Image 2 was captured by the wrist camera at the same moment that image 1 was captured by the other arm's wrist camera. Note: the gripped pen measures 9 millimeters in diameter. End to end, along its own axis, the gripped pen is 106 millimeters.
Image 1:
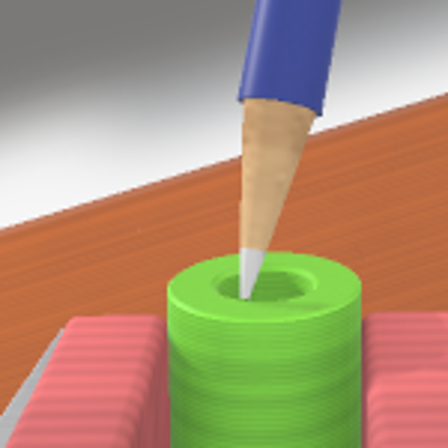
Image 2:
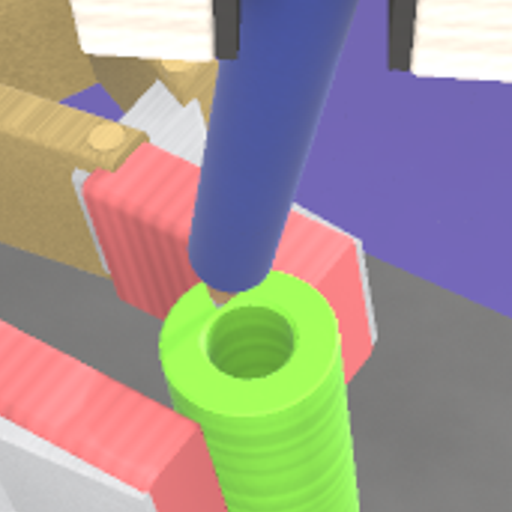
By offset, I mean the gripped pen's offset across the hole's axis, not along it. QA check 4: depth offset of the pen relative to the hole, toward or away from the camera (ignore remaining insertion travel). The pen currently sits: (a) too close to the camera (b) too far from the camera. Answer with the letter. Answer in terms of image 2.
b
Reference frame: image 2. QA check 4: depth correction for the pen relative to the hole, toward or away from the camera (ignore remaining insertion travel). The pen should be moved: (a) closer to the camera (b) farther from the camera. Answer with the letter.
a
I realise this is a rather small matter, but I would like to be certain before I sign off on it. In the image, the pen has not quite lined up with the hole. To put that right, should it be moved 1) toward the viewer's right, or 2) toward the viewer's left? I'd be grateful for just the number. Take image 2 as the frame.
1
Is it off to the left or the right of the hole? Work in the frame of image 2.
left
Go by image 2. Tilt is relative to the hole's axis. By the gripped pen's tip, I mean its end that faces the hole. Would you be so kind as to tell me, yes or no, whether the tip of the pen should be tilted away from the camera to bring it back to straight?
No
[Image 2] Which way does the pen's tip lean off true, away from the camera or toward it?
Away
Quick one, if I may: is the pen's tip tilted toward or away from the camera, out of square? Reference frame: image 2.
Away
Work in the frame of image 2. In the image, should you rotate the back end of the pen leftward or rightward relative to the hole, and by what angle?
Leftward, 8°
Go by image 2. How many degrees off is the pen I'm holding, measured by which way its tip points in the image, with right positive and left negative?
-8°
